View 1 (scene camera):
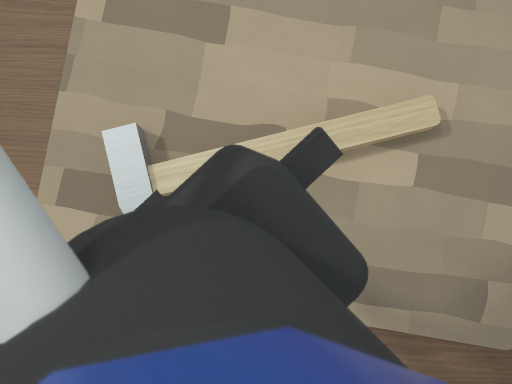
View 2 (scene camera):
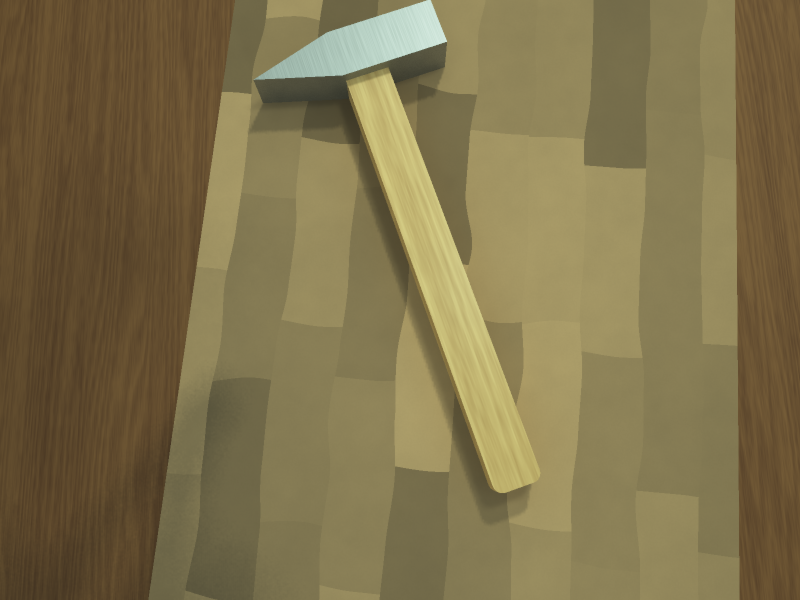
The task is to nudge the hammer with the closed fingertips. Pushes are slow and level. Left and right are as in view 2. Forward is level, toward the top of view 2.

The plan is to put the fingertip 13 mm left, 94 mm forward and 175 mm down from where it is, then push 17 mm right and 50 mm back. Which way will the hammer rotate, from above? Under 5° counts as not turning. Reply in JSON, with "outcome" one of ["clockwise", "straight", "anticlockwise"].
{"outcome": "anticlockwise"}
